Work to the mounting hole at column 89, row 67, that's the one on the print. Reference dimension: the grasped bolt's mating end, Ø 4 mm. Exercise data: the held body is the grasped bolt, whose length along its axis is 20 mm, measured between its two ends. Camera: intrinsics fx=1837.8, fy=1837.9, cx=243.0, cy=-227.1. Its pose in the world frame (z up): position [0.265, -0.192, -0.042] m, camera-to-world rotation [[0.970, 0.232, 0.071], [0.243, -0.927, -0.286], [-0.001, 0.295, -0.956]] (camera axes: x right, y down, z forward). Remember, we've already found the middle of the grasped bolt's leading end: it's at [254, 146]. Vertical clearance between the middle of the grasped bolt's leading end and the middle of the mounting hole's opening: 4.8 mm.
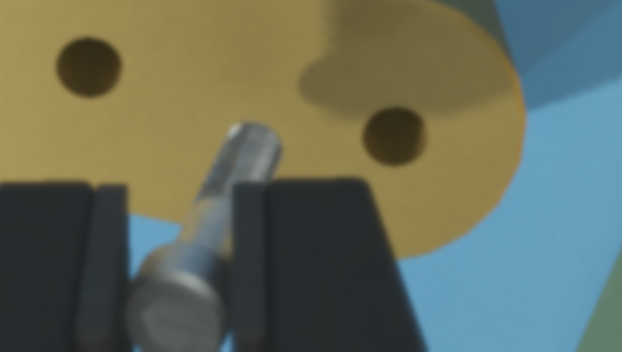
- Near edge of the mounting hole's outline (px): [91, 36]
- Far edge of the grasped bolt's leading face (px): [252, 173]
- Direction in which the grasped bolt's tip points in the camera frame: [0.23, -0.29, 0.93]
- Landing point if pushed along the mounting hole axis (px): [254, 111]
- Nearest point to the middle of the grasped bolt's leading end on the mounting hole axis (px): [83, 100]
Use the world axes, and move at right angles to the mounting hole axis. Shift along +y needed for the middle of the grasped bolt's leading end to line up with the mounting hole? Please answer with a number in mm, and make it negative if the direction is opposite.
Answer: 0
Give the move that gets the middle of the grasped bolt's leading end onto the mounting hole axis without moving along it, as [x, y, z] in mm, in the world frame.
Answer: [-11.6, 0.5, 0.0]
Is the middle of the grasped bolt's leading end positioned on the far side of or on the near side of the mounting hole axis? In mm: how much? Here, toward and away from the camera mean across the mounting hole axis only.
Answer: 2 mm to the far side
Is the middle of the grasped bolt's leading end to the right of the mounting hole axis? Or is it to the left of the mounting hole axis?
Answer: Right
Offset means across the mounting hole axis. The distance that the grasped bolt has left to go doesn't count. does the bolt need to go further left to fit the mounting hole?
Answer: yes
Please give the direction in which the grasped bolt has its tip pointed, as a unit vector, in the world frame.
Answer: [0.22, 0.06, -0.97]
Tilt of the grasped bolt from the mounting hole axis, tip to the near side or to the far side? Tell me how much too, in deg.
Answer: 1 degree to the near side
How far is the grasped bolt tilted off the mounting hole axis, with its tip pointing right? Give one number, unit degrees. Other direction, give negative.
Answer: 13
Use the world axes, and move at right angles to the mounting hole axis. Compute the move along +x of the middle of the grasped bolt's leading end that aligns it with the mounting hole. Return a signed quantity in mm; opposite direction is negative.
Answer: -12
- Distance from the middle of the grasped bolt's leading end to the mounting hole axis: 12 mm
